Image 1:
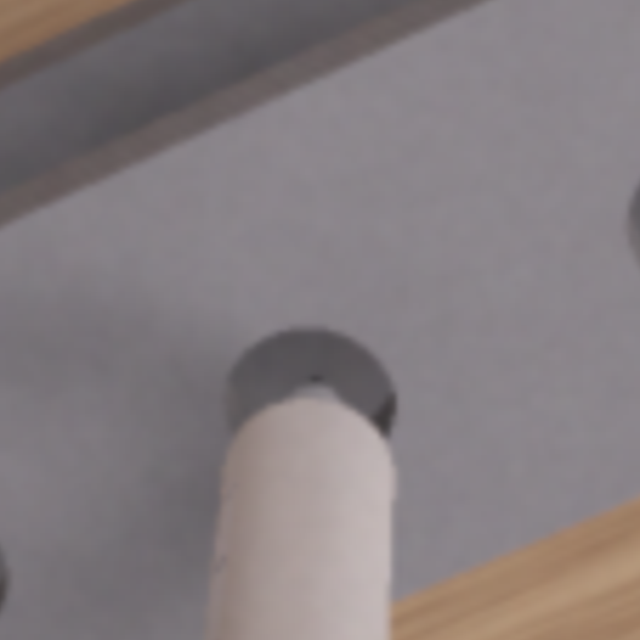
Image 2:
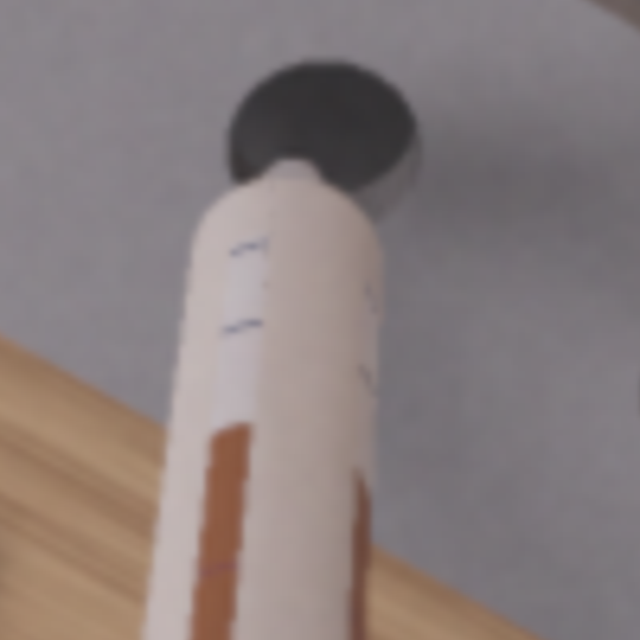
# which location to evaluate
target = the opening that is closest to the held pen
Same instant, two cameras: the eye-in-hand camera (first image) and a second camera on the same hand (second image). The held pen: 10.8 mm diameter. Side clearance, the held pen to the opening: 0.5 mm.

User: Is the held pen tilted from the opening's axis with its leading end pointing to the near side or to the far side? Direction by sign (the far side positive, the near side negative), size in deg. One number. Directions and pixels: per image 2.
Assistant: -1

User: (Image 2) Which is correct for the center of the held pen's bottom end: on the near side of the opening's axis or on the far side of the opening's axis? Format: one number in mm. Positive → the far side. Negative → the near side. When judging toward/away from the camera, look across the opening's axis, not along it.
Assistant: 0.4

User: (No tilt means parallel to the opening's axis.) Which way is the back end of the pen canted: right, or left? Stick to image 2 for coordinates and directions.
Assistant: It's canted left.

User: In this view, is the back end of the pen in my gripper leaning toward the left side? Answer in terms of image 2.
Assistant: Yes
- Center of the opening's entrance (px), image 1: [309, 404]
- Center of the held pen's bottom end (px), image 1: [316, 383]
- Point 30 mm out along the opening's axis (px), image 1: [291, 631]
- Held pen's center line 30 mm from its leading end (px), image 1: [299, 590]
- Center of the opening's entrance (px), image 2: [324, 150]
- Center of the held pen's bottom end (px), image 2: [295, 158]
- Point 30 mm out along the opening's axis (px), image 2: [329, 377]
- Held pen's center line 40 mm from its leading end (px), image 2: [268, 487]
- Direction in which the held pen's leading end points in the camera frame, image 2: [0.01, -0.45, 0.89]
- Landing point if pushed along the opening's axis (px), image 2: [295, 157]
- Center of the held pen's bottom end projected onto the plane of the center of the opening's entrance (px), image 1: [316, 382]

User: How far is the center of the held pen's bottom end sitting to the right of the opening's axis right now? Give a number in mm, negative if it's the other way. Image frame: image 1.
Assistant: 0.3
